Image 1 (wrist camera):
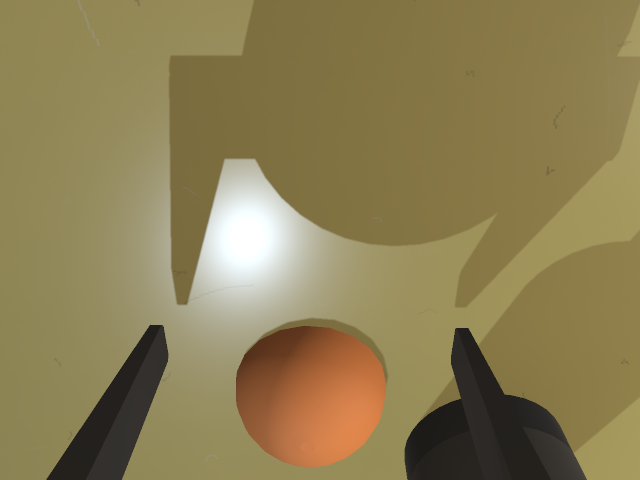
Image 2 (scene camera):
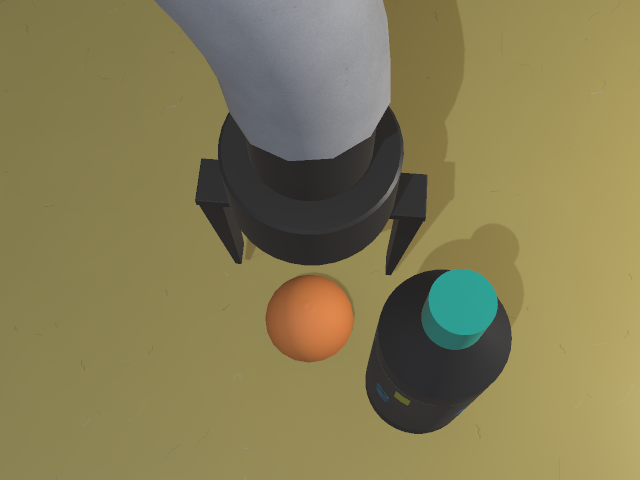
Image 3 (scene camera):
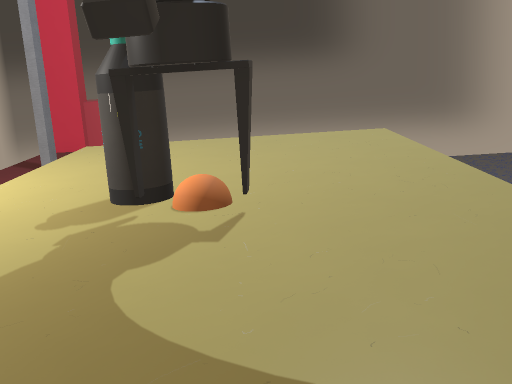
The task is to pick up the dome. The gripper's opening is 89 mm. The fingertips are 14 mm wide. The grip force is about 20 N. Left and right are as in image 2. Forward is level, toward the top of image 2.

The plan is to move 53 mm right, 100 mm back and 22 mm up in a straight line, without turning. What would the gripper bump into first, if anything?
The bottle
